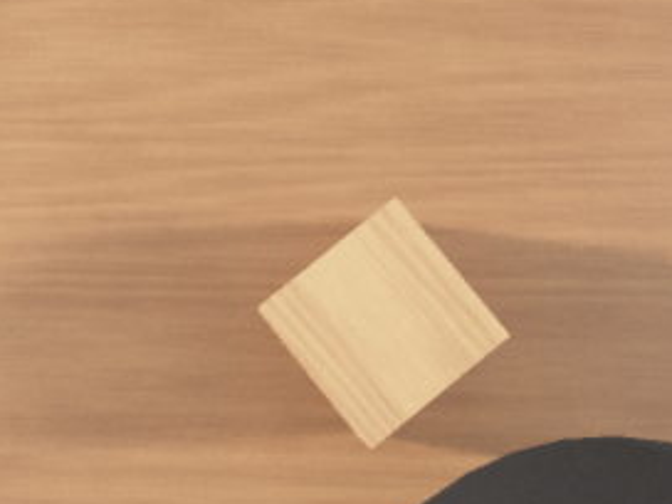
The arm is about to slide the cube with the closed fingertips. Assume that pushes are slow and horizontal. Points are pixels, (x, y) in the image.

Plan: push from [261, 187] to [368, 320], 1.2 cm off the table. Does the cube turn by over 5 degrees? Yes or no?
No
